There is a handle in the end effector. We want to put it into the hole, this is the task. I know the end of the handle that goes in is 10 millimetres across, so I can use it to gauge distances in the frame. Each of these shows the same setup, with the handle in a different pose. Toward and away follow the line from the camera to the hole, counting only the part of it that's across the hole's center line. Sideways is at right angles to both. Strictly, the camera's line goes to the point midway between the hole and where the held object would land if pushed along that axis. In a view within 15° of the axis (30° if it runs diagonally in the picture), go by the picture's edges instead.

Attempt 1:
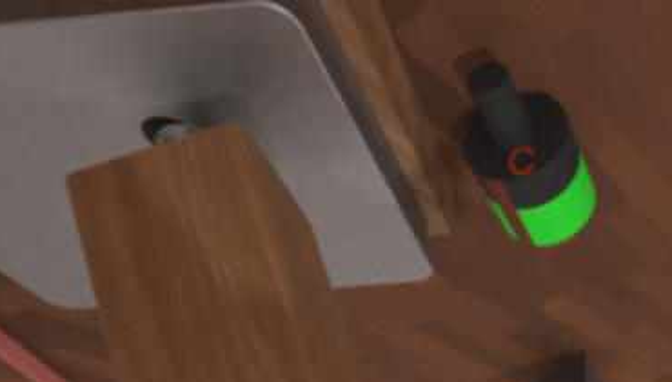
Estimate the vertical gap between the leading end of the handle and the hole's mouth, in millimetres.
1.8 mm

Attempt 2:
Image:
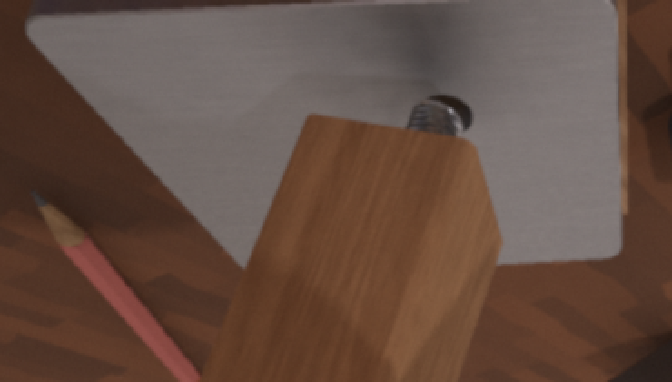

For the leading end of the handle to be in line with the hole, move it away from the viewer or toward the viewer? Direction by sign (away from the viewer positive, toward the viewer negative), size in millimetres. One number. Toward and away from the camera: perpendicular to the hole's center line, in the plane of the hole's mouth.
3.8

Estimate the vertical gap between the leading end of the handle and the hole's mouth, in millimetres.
4.9 mm

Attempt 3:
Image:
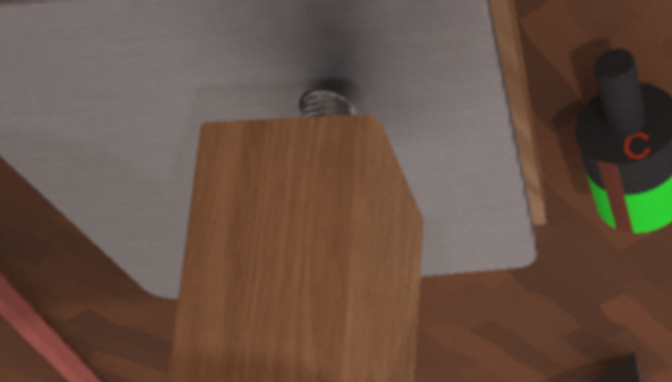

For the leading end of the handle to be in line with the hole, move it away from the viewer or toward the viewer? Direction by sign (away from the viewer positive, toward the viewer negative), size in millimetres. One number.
2.7

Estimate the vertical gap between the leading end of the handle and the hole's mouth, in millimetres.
2.2 mm

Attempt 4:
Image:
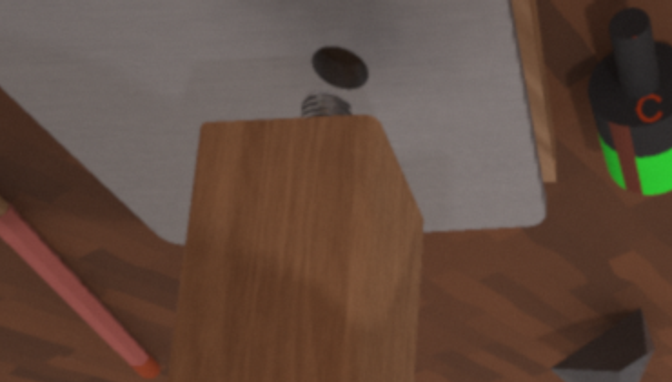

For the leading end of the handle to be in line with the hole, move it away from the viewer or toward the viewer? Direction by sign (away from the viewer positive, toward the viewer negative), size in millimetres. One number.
-0.9

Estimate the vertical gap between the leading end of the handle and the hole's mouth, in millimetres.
9.8 mm

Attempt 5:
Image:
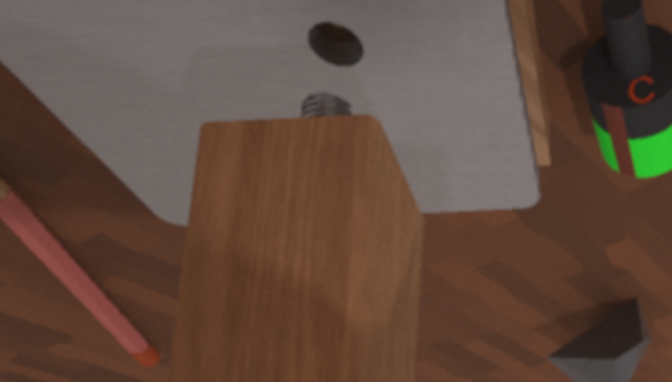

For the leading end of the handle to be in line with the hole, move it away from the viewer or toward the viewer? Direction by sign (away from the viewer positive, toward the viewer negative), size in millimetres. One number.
0.0

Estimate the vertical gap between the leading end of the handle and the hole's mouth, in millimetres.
16.3 mm

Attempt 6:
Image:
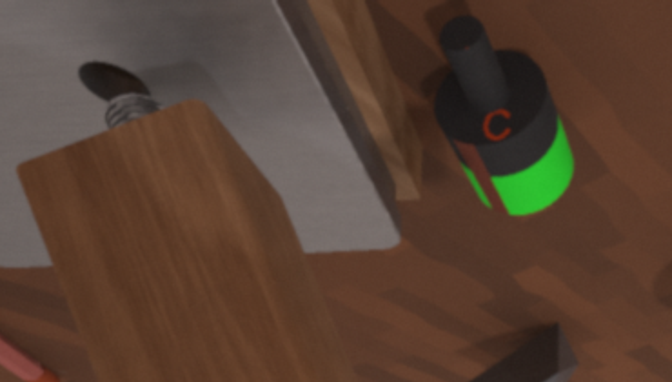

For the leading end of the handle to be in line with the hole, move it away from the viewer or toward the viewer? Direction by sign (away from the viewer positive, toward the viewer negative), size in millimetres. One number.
-0.6

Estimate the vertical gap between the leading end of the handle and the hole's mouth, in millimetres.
3.9 mm

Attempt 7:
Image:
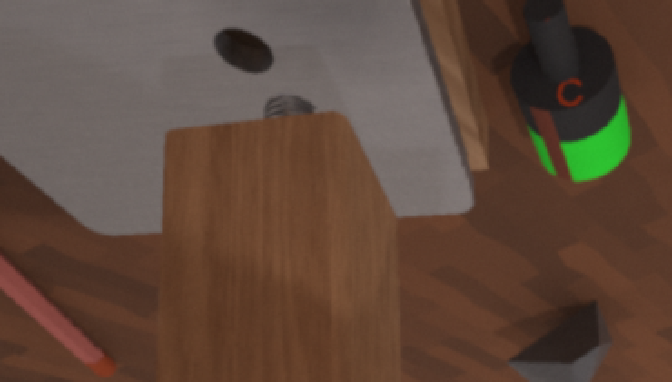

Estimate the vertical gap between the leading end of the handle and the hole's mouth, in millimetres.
14.7 mm

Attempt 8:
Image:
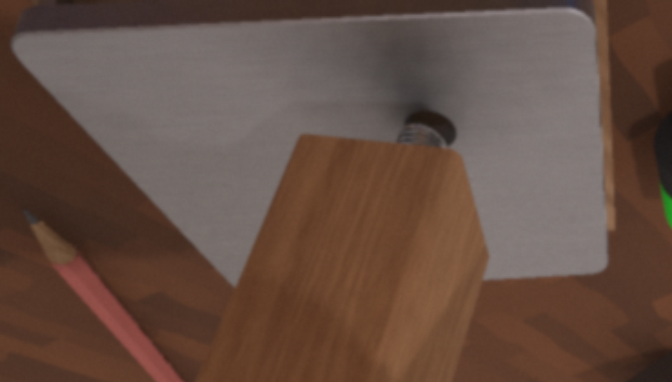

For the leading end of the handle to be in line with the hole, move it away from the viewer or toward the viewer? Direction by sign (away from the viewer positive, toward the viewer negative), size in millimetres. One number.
-1.1

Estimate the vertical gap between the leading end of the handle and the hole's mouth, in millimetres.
2.5 mm
